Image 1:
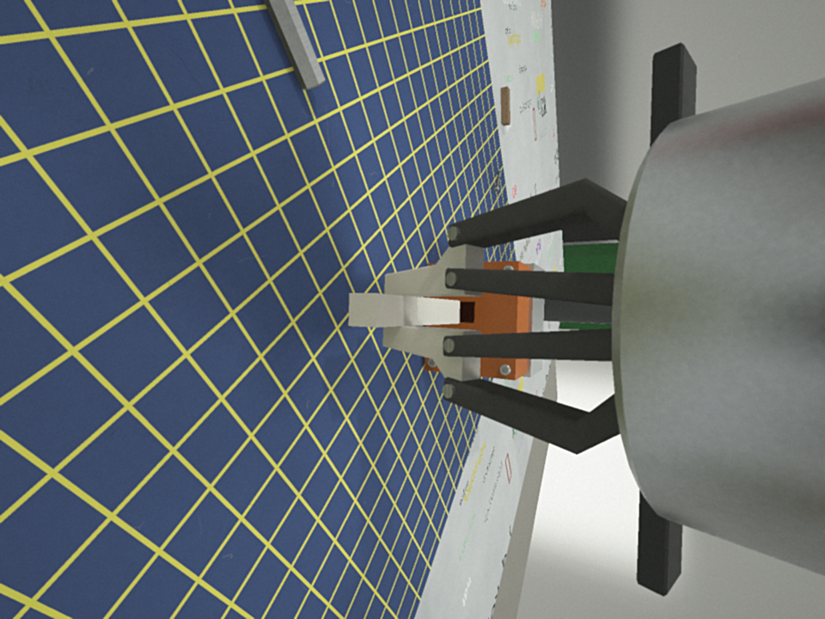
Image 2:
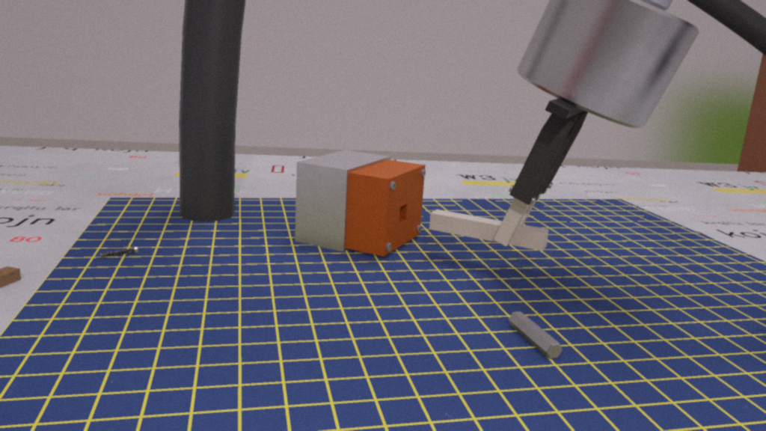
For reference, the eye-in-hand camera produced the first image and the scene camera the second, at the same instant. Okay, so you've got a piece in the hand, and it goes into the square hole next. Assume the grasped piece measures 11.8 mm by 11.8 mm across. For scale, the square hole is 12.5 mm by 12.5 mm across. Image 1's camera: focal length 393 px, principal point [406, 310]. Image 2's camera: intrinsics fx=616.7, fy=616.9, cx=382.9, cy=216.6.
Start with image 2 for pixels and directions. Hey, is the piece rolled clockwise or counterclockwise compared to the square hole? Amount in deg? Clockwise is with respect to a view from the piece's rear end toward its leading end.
0°

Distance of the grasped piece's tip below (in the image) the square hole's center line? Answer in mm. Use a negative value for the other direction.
-0.1
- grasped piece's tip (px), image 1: [448, 311]
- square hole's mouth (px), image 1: [463, 312]
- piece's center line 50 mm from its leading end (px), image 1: [403, 310]
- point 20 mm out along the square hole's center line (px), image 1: [451, 311]
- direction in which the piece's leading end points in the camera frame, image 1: [0.48, 0.01, 0.88]
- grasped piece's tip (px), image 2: [433, 219]
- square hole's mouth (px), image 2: [403, 213]
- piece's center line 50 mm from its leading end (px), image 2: [501, 231]
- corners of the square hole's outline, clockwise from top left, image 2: [400, 207], [407, 203], [406, 220], [399, 224]
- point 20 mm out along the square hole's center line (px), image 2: [428, 218]
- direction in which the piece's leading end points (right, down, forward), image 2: [-0.90, -0.17, 0.40]
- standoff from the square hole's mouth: 23.2 mm
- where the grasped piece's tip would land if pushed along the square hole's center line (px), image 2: [403, 213]
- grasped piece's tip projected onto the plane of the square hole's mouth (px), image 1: [464, 312]
